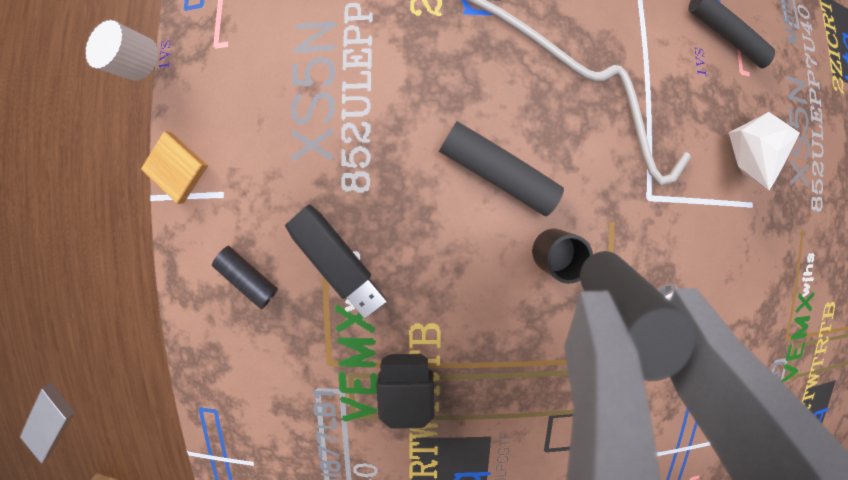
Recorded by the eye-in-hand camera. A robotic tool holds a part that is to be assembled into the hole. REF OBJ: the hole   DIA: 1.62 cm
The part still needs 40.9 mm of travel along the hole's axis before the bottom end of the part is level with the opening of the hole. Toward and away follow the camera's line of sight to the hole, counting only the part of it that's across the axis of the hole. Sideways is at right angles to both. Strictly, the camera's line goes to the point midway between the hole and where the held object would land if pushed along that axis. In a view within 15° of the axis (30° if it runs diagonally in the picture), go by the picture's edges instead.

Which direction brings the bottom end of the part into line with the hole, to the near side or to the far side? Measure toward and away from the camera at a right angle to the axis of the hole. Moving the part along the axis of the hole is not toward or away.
Far side
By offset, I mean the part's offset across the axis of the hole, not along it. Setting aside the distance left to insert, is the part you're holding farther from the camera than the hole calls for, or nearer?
Nearer
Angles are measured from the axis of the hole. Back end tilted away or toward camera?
toward
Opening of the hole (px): (570, 259)
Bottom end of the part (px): (603, 275)
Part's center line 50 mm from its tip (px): (659, 345)
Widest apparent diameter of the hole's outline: 43 px
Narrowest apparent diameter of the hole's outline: 38 px
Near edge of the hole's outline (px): (553, 250)
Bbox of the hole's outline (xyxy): [550, 238, 590, 280]
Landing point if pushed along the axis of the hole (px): (560, 253)
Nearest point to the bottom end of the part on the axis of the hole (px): (616, 282)
